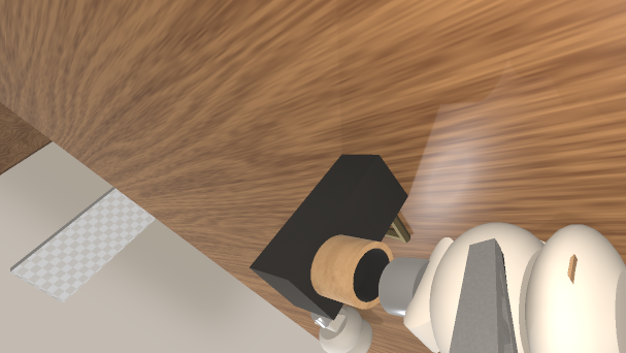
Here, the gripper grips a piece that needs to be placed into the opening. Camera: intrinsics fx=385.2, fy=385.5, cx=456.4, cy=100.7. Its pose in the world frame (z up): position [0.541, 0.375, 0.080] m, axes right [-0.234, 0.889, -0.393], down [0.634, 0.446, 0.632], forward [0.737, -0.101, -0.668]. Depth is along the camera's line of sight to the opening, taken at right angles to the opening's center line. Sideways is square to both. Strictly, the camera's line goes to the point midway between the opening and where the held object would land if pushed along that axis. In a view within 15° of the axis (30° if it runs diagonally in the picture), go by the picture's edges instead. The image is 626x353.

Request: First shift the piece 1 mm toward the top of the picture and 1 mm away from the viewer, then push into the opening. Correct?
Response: Not yet. Tilt the piece's tail end 4 deg toward the bottom of the picture and 4 deg away from the viewer, pivoting on its leading end. Then make that move, and slide it straight in.
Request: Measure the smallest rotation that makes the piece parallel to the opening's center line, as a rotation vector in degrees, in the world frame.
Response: [2, 1, -5]
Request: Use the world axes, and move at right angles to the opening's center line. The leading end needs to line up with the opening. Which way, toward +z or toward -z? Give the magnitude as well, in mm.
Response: 1 mm -z
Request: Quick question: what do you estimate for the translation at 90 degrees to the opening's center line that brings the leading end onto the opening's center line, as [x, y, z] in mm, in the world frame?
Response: [0.5, 0.4, -1.5]
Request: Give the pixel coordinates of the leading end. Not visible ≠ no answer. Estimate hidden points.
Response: [396, 284]
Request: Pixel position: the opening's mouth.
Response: [372, 274]
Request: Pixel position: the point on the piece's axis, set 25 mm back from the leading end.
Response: [462, 295]
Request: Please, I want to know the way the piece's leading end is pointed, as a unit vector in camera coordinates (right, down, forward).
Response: [-0.81, 0.16, 0.57]
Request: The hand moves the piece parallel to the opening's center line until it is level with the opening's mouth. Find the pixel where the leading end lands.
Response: [369, 277]
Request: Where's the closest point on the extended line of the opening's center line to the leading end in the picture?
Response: [400, 281]
